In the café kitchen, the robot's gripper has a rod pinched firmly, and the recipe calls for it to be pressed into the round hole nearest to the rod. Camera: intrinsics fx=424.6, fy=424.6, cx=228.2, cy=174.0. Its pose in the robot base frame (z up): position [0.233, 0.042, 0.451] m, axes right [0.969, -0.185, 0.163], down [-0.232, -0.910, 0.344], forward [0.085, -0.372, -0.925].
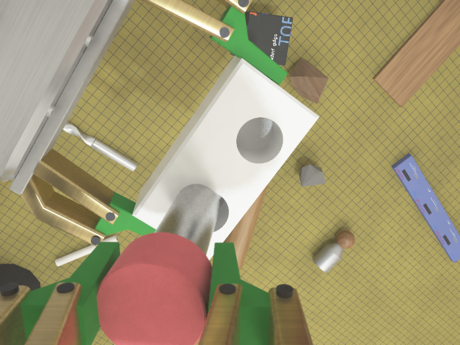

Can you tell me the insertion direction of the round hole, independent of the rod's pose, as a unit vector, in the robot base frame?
[0.07, -0.07, -1.00]
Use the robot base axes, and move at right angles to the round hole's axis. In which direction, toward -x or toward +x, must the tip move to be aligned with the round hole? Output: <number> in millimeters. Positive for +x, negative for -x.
3
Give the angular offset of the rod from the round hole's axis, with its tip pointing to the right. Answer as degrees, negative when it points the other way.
10
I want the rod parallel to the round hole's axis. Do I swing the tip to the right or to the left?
left
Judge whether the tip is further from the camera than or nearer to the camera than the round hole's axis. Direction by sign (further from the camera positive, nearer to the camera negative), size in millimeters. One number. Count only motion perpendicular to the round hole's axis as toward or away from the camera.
-5
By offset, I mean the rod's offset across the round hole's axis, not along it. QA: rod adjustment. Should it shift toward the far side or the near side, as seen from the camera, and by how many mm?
Far side, 5 mm
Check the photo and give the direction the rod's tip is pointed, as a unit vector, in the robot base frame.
[0.24, -0.10, -0.97]
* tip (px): (197, 205)
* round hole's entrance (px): (206, 212)
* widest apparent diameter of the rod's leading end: 45 px
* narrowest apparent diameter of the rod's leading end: 42 px
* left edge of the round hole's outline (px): (183, 214)
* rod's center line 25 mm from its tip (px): (187, 227)
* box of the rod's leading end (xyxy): [175, 183, 219, 226]
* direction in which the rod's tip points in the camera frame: [0.09, -0.30, 0.95]
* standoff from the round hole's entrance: 2 mm
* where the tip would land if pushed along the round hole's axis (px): (197, 203)
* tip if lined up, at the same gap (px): (206, 214)
